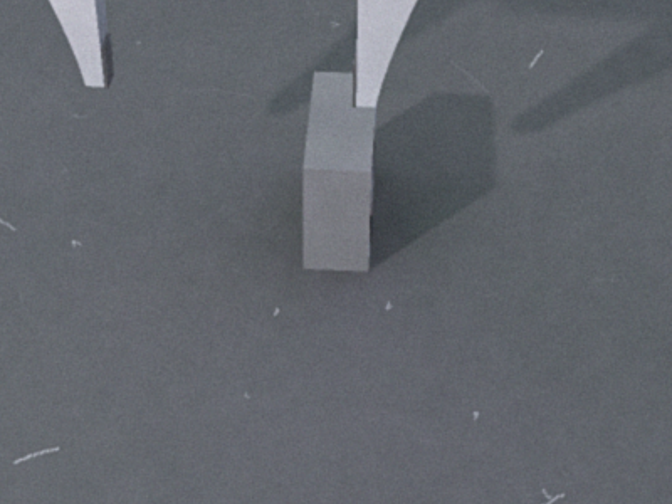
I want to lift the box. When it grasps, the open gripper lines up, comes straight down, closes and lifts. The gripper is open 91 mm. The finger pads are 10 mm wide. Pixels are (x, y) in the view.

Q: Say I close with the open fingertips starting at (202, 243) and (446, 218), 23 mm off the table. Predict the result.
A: It slips out as the fingers close.
